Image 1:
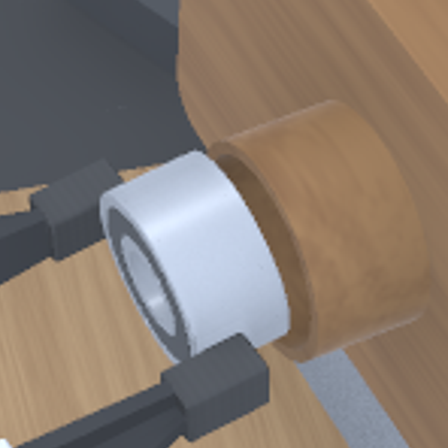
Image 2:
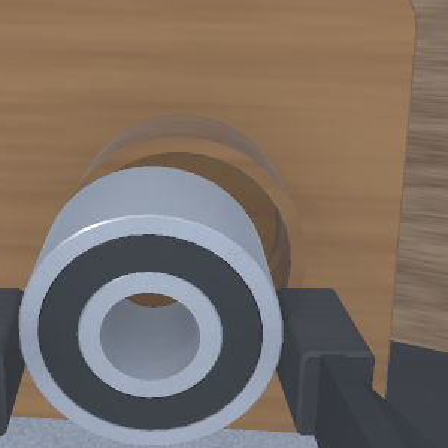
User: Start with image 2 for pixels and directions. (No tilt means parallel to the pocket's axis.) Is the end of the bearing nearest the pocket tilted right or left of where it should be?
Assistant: left
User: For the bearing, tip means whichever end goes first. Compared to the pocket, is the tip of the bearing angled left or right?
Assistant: Left.
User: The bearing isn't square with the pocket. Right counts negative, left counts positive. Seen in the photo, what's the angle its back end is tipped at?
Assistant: -2°
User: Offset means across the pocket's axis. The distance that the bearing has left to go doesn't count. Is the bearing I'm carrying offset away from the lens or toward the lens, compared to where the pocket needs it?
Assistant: It's offset away from the lens.
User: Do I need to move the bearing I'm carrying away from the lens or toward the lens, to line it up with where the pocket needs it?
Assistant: I need to move it toward the lens.
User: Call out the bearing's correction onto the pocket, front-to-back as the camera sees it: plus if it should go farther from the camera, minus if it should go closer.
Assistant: -1.4 mm
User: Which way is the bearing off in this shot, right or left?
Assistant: It's off to the left.
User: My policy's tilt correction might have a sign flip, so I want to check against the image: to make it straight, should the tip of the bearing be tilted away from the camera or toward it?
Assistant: The tip should be tilted away from the camera.
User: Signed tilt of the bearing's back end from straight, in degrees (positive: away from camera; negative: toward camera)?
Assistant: +6°
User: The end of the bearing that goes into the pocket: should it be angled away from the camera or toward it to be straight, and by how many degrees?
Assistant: Away from the camera, 6°
